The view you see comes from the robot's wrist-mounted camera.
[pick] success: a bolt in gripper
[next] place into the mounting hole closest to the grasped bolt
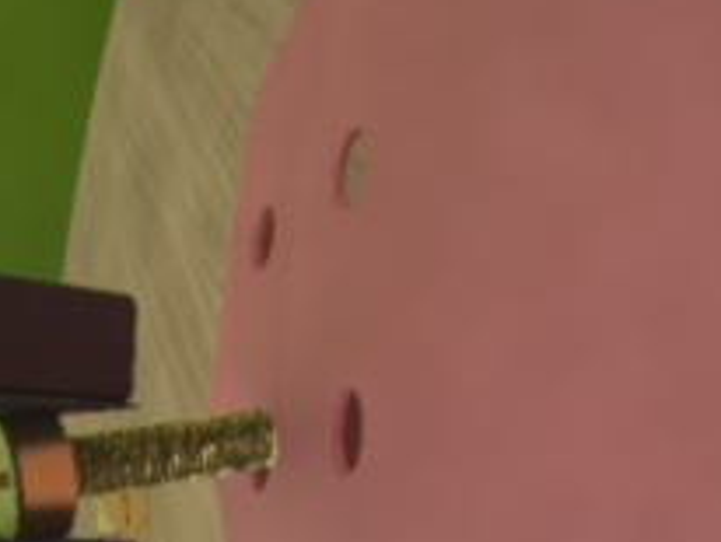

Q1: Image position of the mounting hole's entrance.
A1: (258, 454)
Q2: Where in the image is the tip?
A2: (265, 437)
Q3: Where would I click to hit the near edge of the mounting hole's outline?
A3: (269, 455)
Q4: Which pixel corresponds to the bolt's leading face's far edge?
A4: (251, 438)
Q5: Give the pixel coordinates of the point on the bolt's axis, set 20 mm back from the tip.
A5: (125, 459)
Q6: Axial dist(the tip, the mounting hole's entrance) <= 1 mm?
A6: Yes
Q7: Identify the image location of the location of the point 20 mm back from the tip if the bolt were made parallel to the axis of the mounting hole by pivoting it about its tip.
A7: (116, 435)
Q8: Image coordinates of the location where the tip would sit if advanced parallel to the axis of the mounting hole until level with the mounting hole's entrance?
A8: (272, 437)
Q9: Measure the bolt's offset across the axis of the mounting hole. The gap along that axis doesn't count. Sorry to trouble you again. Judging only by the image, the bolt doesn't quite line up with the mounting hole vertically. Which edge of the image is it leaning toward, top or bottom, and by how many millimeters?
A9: Top, 2 mm
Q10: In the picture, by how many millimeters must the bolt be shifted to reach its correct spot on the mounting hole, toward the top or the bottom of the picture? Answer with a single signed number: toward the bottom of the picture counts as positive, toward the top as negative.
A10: +2 mm
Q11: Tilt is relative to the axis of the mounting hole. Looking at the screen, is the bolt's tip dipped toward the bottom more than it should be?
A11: No
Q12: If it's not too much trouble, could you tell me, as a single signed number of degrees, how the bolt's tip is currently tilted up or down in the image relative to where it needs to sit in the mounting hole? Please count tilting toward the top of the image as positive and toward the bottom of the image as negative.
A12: +9°
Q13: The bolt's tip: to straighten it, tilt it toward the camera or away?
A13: Toward, by 10°.
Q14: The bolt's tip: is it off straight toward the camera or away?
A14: Away, by 10°.
